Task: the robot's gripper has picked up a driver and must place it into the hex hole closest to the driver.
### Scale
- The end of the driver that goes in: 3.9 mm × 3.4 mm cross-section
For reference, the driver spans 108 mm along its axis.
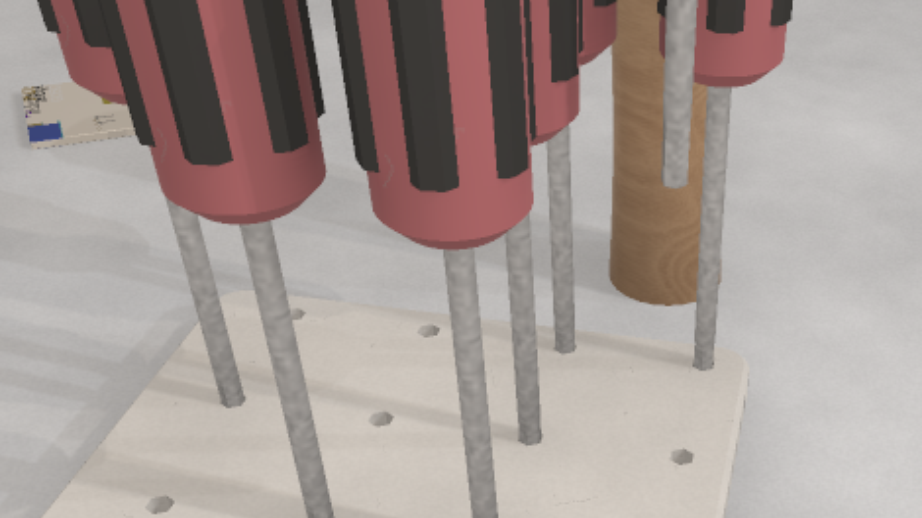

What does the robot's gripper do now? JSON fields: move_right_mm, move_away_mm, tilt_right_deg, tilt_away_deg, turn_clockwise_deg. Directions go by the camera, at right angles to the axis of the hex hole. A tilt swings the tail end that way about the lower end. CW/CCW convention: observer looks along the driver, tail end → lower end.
{"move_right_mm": 2.9, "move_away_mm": 3.7, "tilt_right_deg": 0, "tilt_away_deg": 0, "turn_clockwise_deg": 20}
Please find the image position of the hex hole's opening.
[681, 456]
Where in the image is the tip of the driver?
[674, 183]
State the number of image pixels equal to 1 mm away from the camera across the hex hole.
3.8
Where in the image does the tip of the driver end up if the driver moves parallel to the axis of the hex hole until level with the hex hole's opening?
[664, 470]
